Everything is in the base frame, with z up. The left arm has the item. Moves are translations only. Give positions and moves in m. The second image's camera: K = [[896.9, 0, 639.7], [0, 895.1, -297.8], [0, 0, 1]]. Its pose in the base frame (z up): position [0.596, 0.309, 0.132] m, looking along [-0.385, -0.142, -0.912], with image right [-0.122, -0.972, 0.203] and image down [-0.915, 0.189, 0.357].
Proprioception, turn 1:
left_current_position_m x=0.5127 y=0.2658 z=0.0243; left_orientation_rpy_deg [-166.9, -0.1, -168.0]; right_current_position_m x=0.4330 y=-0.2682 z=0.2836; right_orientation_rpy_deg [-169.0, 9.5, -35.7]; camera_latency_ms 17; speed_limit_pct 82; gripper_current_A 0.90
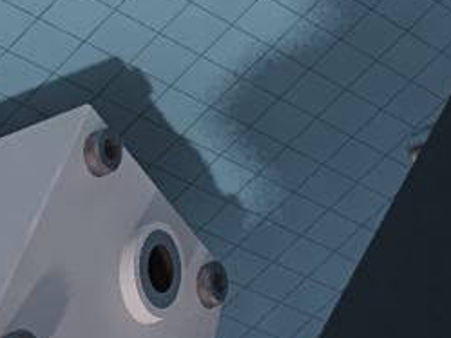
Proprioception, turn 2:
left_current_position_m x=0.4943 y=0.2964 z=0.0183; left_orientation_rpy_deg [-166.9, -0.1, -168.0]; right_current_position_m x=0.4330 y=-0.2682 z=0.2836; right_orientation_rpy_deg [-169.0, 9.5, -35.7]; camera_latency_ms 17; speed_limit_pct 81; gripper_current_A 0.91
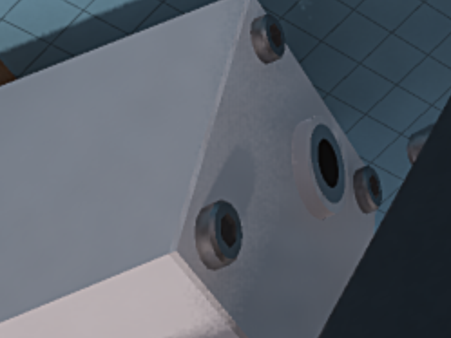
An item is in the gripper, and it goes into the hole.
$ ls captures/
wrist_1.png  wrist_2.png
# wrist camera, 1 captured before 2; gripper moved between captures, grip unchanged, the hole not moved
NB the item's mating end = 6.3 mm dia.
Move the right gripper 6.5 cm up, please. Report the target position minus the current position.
x=0.0000 y=0.0000 z=0.0650
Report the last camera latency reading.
17 ms
